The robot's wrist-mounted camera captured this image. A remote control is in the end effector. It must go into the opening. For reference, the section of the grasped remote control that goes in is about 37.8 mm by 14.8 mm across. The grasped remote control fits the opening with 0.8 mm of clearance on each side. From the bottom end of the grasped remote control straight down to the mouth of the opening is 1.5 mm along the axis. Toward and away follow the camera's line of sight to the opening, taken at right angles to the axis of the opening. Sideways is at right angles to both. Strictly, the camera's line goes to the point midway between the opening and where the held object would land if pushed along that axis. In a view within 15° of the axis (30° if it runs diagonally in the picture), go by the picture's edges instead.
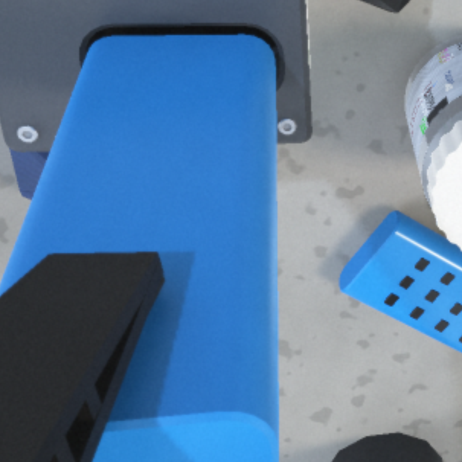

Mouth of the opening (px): [184, 64]
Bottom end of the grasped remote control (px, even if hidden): [183, 66]
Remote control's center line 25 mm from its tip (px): [174, 120]
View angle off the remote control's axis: 24.6°
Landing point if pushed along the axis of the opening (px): [184, 63]
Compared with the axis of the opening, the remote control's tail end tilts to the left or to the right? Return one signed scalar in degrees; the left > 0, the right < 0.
-0.4
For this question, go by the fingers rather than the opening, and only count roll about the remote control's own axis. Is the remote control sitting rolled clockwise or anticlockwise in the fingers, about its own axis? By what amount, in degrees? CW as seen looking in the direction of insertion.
Clockwise, 5.3°
